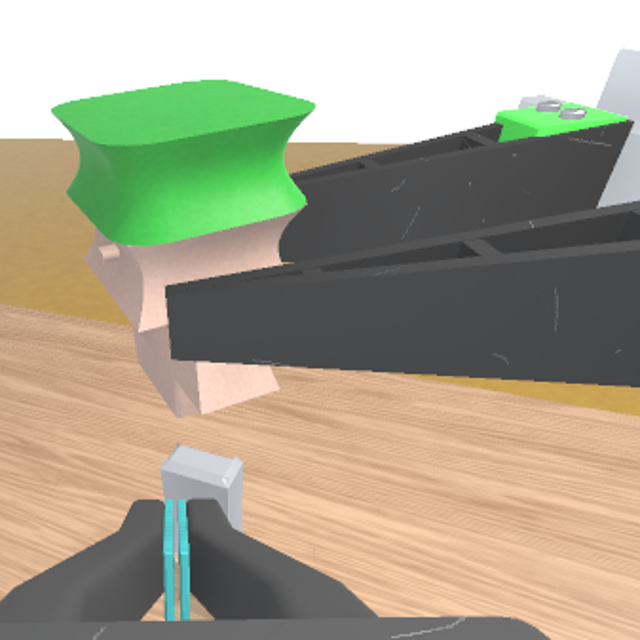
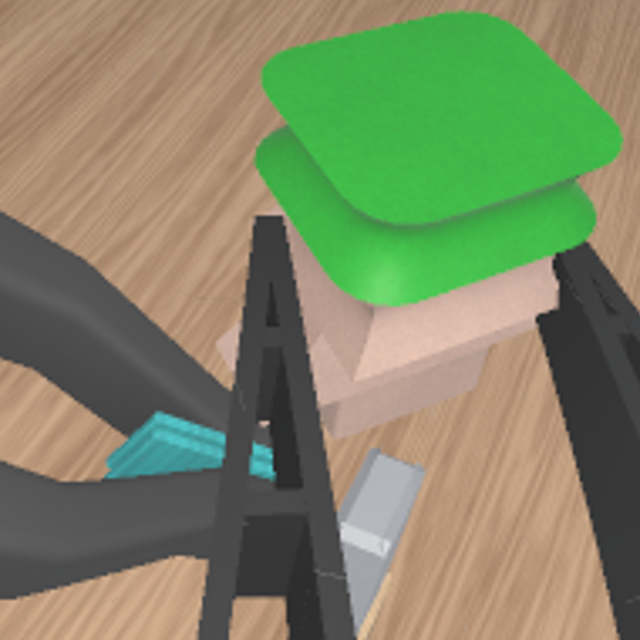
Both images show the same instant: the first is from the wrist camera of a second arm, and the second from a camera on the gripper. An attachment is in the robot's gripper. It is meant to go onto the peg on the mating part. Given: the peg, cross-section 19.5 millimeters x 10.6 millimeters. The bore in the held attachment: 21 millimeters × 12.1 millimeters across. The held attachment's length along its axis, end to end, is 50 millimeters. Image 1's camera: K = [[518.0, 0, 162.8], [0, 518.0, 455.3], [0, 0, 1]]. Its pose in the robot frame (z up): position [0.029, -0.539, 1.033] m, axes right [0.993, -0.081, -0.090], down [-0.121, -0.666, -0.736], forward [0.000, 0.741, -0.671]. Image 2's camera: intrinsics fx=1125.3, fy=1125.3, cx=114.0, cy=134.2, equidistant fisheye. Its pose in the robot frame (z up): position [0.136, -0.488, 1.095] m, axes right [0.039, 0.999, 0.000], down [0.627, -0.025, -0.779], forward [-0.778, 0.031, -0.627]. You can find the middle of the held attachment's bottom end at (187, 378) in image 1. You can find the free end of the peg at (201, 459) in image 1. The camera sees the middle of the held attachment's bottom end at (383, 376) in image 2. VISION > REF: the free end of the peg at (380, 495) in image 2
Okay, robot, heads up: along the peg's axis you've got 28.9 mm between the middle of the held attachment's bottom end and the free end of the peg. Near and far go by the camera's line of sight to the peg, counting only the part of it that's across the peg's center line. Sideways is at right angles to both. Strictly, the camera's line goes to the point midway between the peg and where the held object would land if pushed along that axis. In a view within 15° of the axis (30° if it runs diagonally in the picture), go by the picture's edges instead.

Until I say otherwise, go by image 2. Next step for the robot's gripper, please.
Turn the attachment 41° counterclockwise, as seen from its upper end. Shift the attachment 4.9 mm right. Then guide it straight on.
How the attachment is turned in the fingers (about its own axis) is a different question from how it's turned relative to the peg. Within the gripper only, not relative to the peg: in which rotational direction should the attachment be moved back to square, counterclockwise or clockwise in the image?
Clockwise
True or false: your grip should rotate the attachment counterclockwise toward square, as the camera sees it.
False
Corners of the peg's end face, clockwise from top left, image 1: (177, 440), (241, 457), (227, 481), (161, 462)
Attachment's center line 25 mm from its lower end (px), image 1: (181, 267)
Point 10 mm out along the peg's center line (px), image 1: (199, 430)
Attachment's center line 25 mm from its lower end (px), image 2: (410, 257)
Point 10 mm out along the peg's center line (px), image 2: (391, 460)
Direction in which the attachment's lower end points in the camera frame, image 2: [0.02, 0.77, 0.64]
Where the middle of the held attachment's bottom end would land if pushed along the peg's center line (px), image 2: (352, 485)
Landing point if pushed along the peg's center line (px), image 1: (194, 472)
